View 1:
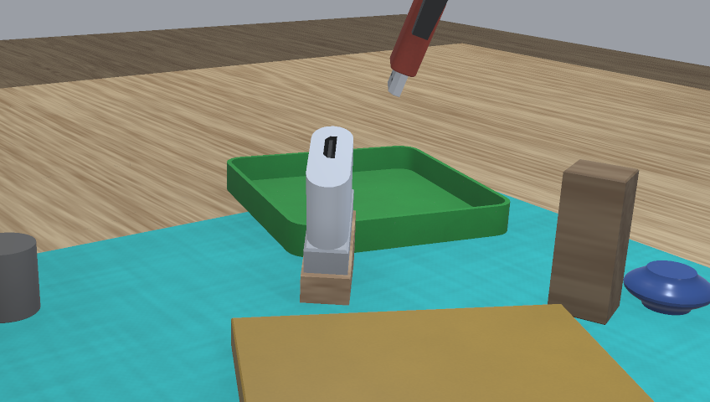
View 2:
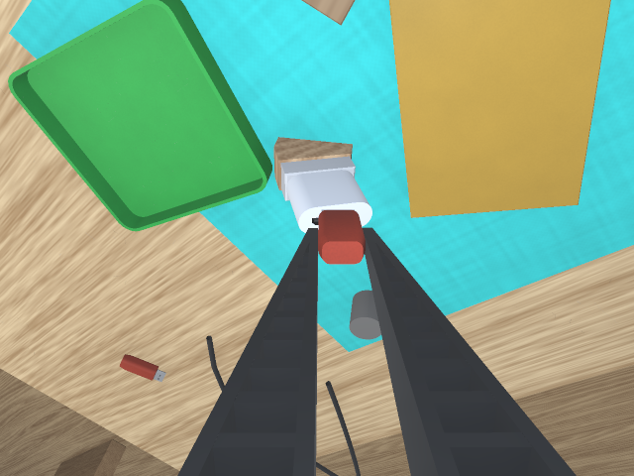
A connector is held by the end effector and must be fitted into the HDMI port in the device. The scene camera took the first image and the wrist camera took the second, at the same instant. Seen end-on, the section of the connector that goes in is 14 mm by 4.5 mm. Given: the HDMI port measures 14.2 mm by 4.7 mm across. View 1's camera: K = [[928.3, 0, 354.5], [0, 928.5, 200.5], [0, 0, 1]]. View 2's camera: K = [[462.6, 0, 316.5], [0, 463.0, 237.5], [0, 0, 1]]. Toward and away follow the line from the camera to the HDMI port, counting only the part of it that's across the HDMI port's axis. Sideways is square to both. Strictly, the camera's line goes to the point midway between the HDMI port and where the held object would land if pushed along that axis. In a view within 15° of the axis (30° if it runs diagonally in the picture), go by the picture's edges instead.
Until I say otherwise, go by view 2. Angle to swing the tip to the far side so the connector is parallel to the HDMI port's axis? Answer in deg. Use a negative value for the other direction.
-23
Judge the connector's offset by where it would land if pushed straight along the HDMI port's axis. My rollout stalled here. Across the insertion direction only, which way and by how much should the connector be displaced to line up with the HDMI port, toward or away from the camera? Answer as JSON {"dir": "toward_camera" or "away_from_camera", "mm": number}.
{"dir": "away_from_camera", "mm": 23}
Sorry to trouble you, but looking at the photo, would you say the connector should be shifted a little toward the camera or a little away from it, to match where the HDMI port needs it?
away
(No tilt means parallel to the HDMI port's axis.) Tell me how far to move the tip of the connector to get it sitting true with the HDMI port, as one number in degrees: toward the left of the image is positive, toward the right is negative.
6°
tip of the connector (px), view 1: [393, 89]
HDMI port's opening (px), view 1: [330, 146]
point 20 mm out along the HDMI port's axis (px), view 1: [330, 104]
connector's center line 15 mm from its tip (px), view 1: [408, 53]
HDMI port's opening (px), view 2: [325, 220]
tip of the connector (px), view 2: [337, 214]
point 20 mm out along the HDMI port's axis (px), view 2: [336, 245]
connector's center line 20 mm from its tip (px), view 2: [339, 230]
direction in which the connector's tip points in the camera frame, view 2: [0.01, -0.35, 0.94]
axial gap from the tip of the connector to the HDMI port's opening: 0.027 m
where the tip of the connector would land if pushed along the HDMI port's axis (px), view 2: [322, 181]
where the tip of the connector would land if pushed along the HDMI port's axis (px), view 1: [389, 146]
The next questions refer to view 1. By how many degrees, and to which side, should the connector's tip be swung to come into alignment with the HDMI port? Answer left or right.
19 degrees, right
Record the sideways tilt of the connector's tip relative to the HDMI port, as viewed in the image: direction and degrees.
Left, 19°
